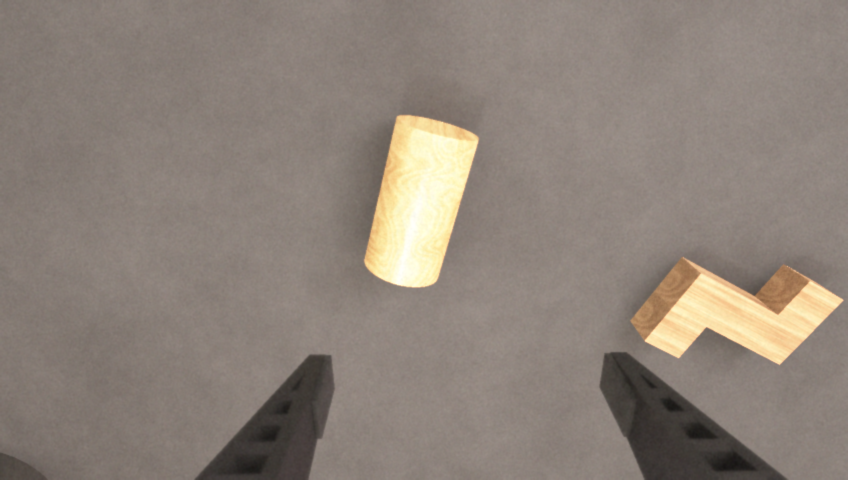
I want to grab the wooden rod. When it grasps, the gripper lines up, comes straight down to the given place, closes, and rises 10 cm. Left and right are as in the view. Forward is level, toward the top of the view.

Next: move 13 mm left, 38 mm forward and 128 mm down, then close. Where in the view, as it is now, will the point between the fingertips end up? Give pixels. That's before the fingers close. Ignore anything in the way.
(422, 135)

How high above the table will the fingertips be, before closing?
8 mm

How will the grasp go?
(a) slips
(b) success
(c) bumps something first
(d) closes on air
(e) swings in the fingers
b

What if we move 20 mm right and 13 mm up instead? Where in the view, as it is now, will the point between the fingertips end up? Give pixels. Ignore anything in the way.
(552, 403)

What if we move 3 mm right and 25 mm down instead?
(471, 320)

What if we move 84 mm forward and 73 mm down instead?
(458, 27)

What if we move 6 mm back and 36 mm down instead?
(458, 317)

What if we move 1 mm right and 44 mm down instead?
(458, 291)

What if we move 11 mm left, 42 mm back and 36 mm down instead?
(424, 401)
